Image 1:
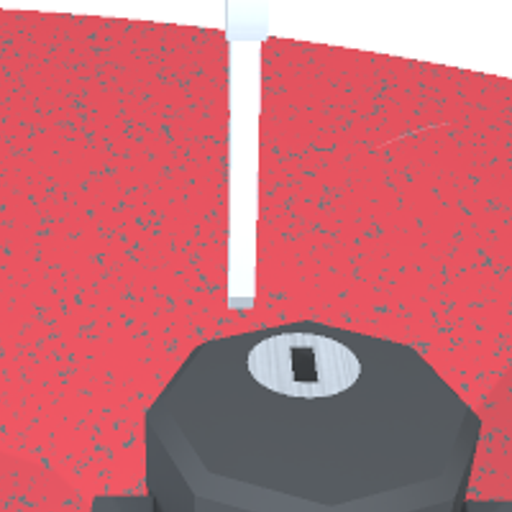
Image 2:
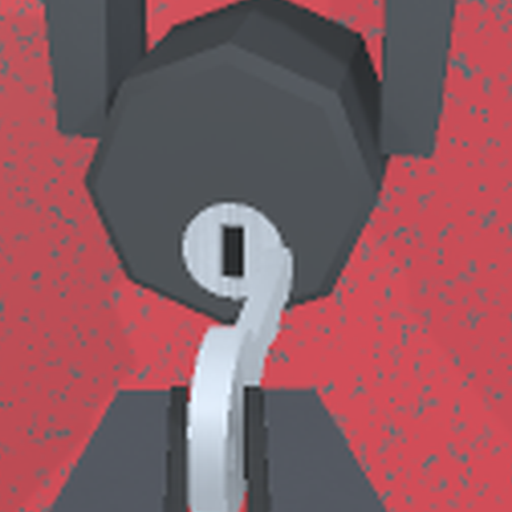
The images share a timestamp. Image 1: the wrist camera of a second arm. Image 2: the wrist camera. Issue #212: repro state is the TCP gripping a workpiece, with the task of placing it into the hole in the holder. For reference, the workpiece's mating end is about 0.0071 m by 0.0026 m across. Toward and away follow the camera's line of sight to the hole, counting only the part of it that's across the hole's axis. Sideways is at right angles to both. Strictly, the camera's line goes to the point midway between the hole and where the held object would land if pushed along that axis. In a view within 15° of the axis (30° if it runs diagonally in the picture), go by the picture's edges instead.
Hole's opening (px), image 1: (303, 364)
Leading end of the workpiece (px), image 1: (240, 303)
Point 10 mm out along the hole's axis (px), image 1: (309, 290)
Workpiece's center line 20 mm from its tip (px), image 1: (243, 134)
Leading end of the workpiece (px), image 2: (281, 265)
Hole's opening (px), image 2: (232, 251)
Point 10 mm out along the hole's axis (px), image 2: (218, 281)
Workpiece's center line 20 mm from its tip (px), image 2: (255, 335)
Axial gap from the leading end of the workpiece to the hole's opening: 10 mm
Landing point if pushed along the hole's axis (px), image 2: (292, 236)
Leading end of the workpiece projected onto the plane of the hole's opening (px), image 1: (237, 376)
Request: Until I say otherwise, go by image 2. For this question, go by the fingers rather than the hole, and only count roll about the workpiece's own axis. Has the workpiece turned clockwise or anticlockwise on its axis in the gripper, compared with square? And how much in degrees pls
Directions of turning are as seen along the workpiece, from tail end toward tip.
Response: 0°
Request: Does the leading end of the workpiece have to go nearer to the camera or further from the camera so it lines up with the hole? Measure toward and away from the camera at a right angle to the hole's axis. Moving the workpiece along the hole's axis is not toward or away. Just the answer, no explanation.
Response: Further
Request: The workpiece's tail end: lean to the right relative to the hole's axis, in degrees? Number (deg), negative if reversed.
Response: 0
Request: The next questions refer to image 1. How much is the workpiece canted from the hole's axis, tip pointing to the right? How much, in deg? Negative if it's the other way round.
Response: 0
